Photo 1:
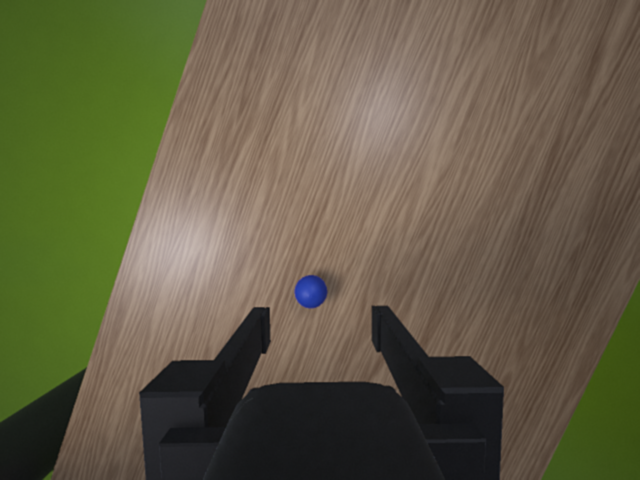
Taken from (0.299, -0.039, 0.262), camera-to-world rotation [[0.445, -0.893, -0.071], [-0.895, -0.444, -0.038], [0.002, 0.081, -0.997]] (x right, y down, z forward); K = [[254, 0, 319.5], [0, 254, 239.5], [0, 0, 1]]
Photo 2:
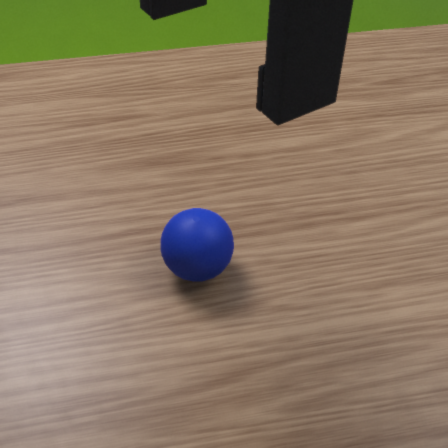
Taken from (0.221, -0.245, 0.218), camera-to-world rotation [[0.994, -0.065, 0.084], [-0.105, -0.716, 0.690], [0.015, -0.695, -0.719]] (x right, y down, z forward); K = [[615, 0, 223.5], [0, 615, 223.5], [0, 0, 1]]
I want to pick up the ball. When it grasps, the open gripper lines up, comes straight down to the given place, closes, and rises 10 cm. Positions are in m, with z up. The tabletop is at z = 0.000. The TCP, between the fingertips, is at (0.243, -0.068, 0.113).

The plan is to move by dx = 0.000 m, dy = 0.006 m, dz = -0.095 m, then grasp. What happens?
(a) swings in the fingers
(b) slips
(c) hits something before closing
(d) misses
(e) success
e

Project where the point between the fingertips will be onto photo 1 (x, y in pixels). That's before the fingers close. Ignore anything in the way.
(315, 281)

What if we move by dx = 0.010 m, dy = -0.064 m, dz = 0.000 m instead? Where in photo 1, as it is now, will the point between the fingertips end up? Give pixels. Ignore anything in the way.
(421, 353)

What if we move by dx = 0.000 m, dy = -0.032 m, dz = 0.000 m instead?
(368, 346)
